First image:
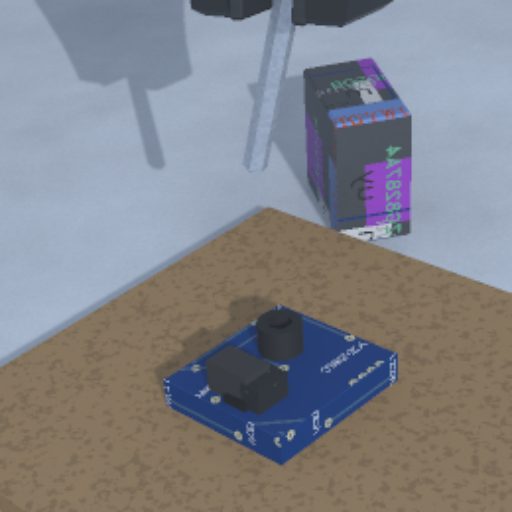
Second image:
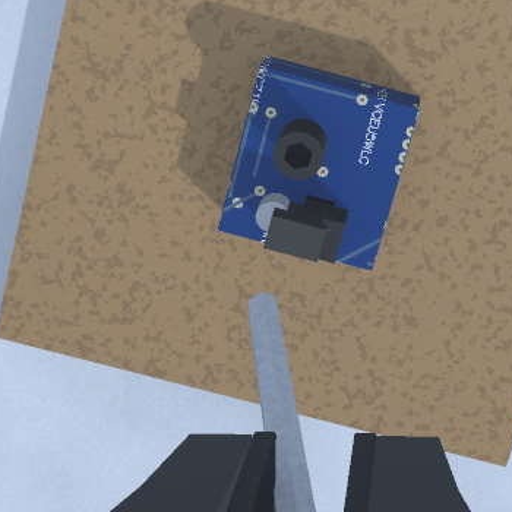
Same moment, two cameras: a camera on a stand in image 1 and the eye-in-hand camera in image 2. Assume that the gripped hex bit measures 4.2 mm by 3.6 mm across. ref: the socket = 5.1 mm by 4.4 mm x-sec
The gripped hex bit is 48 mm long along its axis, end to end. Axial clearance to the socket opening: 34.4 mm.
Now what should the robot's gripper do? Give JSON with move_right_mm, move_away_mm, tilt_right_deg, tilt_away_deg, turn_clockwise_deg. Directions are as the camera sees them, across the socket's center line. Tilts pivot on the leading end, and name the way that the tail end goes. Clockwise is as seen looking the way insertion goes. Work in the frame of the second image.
{"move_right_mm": -1.8, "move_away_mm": -5.3, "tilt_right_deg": -17, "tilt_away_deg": 1, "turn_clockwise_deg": 15}
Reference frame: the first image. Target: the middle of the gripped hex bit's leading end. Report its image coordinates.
[254, 166]
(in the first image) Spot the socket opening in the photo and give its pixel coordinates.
[279, 321]
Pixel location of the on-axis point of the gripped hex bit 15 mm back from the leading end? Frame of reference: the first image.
[269, 90]
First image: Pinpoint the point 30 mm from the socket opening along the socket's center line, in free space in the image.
[270, 175]
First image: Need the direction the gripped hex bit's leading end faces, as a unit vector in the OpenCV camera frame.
[-0.06, 0.63, 0.78]
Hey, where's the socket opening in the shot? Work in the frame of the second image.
[298, 155]
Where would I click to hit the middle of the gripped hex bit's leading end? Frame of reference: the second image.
[261, 304]
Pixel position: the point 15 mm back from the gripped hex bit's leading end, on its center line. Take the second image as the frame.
[275, 386]
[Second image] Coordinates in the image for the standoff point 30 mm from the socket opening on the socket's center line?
[266, 247]
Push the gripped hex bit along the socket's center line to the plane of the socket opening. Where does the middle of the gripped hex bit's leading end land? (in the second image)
[299, 186]
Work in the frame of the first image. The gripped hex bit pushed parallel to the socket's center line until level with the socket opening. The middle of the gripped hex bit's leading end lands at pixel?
[266, 337]
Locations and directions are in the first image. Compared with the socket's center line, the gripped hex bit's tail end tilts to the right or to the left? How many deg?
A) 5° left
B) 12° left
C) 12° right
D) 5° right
C
